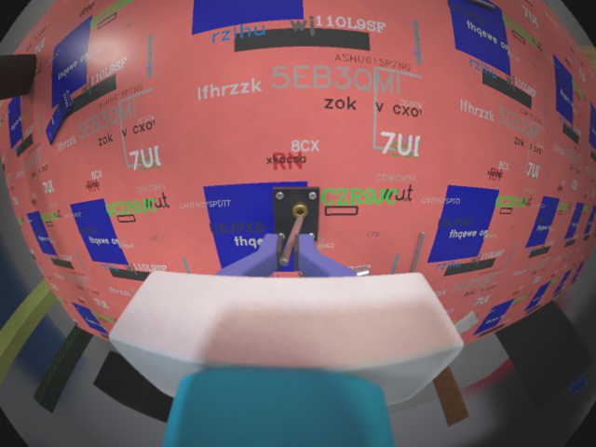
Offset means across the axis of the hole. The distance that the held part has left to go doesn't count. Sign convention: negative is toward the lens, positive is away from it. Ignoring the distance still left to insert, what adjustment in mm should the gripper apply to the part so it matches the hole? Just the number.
-2
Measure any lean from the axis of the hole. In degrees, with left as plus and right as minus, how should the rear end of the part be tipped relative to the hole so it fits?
-10°
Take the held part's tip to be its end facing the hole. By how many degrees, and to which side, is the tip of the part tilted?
10° to the right
